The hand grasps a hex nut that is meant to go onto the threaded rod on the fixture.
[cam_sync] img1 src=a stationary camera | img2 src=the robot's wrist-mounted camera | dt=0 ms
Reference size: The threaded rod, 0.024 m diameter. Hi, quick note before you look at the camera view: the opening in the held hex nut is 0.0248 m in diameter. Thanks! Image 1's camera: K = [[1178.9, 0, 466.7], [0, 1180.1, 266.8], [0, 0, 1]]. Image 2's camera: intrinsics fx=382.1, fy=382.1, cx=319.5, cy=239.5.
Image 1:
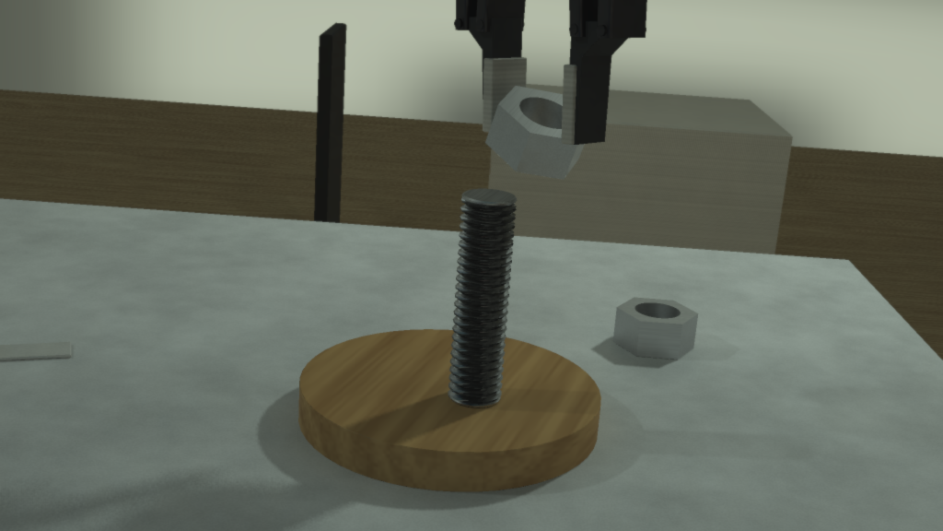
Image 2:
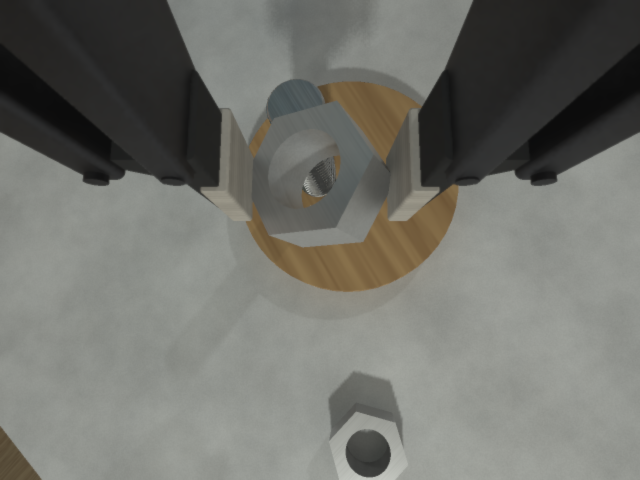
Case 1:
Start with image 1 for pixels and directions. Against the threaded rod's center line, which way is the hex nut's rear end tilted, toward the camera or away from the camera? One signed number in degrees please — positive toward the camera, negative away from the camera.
19
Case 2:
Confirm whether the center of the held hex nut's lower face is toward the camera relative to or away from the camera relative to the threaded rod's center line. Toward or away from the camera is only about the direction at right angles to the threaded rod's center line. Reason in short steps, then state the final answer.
Image 1: bottom at (532, 151), threaded rod at (489, 195)
Image 2: bottom at (332, 189), threaded rod at (294, 104)
Let g be the gap along the axis, d the offset away from image 1's camera, and s the offset to the right in image 1
s ≈ 16.9 mm
In image 1 it looks 20.8 mm out along the axis: 0.97 g + 0.25 d = 20.8
In image 2 it looks -29.8 mm out along the axis: 0.5 g - 0.75 d - 0.42 s = -29.8
Solving: g = 11.6 mm, d = 38.0 mm
=> away
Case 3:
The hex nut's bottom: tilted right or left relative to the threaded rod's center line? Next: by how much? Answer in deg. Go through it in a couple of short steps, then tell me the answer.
Bottom at (532, 151)
20 mm back along its center line: (546, 113)
If it were straight, that would be at (536, 106)
The difference has a component of 10.5 px right
At about 2.29 px/mm, that's 10.5 / 2.29 = 4.6 mm
Its rear end leans asin(4.6 / 20) = 13° that way, so its bottom points left
=> left, 13 degrees
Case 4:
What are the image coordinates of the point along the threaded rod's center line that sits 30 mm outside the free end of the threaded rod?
(494, 124)
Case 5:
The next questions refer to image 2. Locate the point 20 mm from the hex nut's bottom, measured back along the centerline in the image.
(303, 168)
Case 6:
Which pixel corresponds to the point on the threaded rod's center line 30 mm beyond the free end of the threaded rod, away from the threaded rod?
(279, 56)
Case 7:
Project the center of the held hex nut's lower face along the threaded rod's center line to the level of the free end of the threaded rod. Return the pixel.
(334, 199)
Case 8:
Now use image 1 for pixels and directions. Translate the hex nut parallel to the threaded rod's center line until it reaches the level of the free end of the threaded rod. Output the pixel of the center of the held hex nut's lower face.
(530, 177)
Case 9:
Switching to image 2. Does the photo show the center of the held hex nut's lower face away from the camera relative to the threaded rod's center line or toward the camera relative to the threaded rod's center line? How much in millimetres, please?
toward, 41.3 mm
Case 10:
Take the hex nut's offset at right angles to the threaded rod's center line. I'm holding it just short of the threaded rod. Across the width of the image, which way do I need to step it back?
To the left.
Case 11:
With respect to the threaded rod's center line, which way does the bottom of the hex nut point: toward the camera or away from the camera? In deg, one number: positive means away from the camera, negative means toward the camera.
-9
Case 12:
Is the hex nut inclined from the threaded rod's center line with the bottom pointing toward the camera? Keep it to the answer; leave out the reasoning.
yes
